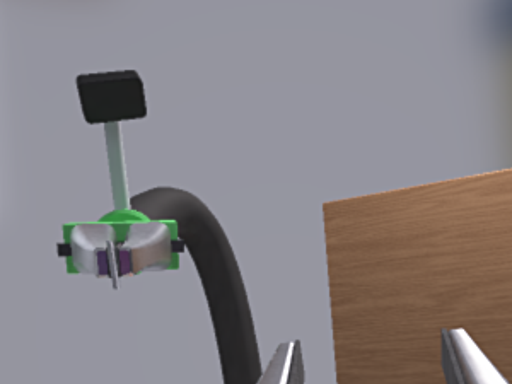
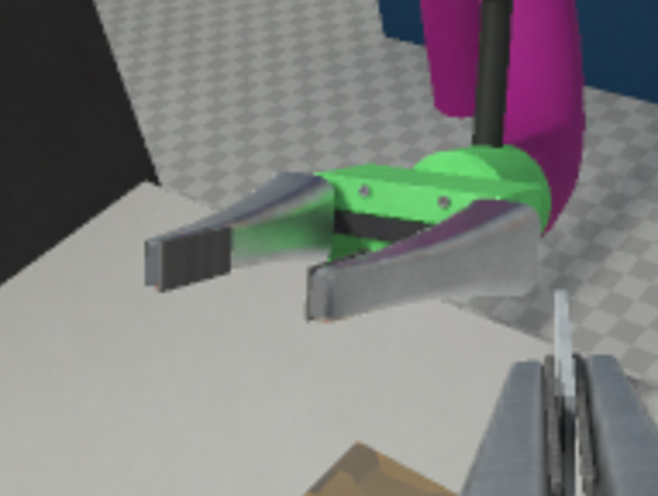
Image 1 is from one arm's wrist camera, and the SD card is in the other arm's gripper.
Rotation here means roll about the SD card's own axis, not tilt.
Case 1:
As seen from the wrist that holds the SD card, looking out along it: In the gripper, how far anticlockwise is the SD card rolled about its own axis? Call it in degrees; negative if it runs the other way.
-4
